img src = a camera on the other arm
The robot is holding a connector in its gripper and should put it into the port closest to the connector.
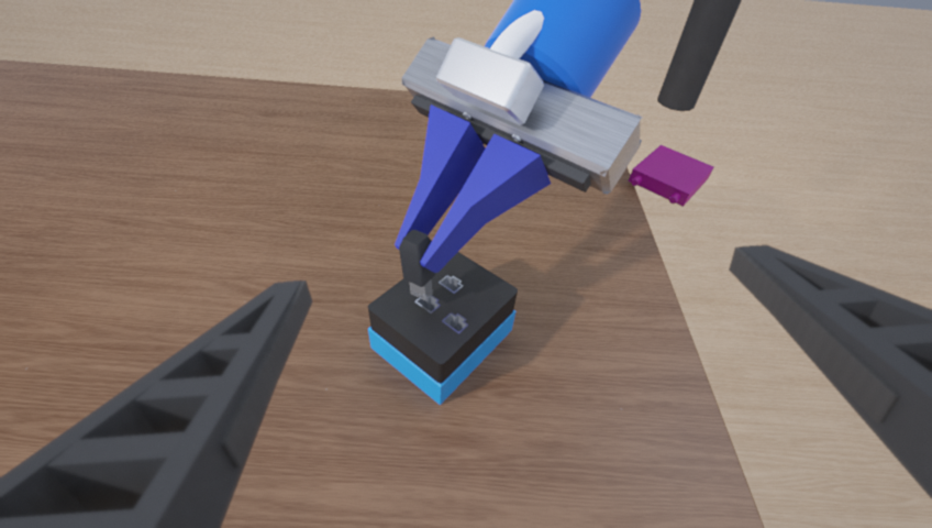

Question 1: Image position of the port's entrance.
(427, 303)
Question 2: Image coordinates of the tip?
(421, 294)
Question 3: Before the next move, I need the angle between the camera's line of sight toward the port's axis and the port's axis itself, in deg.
40°
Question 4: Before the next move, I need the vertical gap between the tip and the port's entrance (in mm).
9 mm
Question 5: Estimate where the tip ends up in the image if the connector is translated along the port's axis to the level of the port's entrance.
(421, 303)
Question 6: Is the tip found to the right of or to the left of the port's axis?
left
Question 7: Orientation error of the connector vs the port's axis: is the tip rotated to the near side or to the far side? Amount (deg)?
near side, 4°
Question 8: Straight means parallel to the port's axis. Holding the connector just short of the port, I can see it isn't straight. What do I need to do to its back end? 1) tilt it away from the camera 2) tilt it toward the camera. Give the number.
2
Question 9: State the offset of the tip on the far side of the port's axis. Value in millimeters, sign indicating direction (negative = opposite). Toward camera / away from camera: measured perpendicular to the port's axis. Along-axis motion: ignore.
0
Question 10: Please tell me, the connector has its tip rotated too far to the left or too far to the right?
Too far to the right.
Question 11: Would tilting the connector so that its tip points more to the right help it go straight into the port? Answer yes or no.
no
